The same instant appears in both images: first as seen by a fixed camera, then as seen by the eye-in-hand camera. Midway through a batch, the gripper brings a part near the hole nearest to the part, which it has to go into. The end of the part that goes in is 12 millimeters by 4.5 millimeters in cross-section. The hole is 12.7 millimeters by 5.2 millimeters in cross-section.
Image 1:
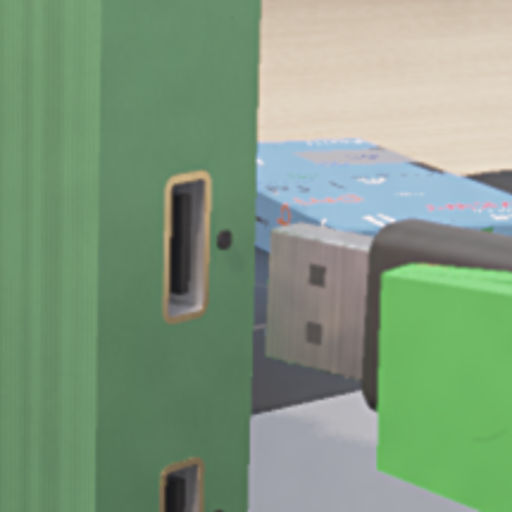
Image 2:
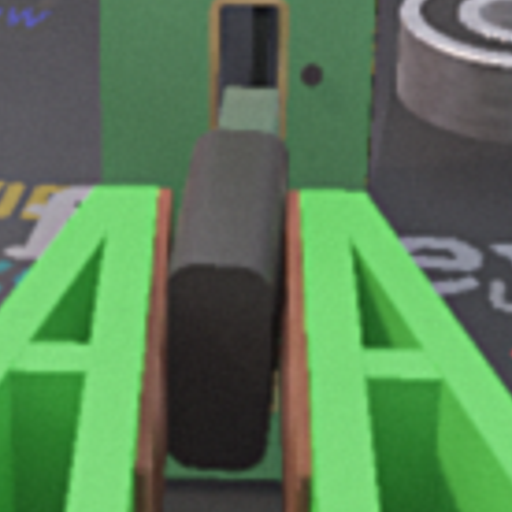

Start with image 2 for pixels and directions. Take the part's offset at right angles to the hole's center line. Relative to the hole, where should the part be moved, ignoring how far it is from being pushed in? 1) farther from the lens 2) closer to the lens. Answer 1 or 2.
2
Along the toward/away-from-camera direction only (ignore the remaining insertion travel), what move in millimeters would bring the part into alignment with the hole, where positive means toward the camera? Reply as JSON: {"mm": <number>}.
{"mm": 2}
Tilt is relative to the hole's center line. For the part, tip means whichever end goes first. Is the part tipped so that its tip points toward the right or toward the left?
Its tip points toward the right.
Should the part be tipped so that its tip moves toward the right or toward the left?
Its tip should move toward the left.
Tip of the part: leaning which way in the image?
Right
